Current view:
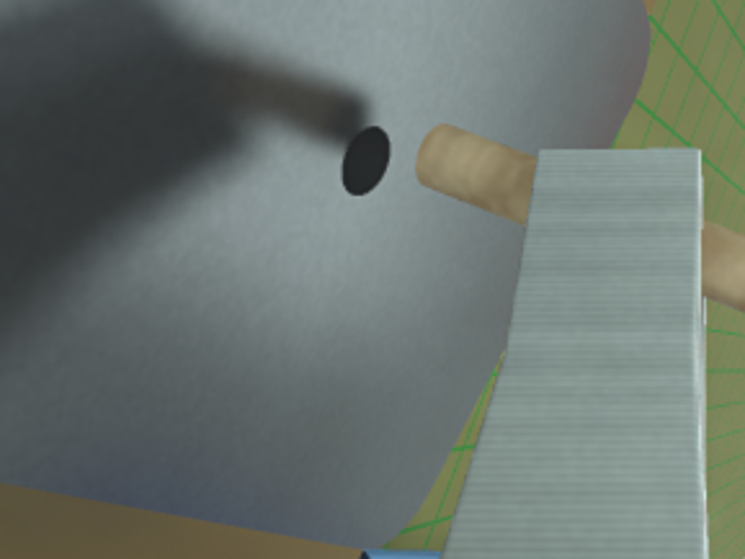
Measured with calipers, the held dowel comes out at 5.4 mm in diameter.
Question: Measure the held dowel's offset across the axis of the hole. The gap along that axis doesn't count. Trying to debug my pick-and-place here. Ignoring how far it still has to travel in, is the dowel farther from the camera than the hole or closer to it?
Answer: Farther
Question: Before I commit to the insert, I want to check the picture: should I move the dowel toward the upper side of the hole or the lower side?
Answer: Move it toward the lower side in the picture.
